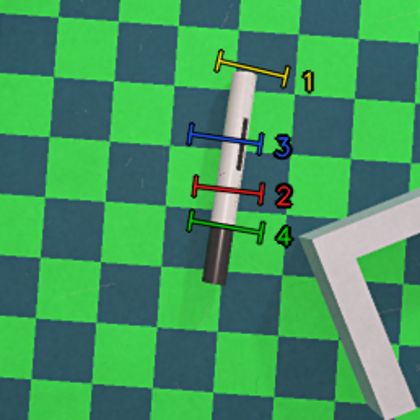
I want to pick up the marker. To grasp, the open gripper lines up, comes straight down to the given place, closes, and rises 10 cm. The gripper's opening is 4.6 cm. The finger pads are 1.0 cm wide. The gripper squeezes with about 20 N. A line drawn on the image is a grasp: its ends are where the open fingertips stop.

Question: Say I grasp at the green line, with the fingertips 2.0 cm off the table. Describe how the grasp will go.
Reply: The fingers miss it, and close on air.
